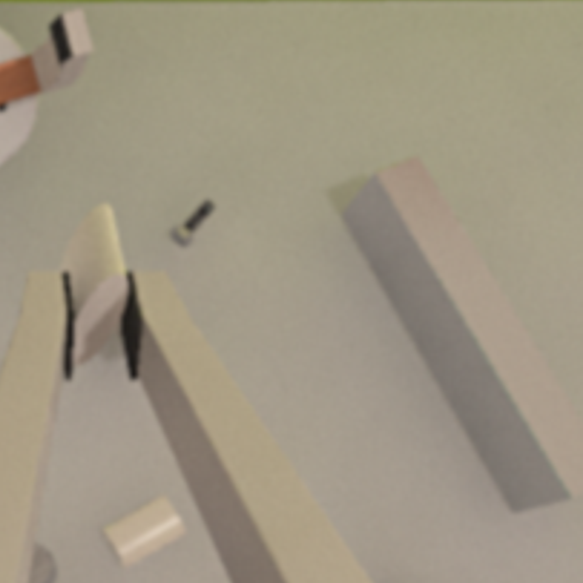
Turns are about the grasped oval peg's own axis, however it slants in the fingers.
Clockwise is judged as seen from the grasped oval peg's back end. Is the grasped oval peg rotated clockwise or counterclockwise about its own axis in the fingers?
clockwise
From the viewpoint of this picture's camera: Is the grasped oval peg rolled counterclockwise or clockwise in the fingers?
clockwise
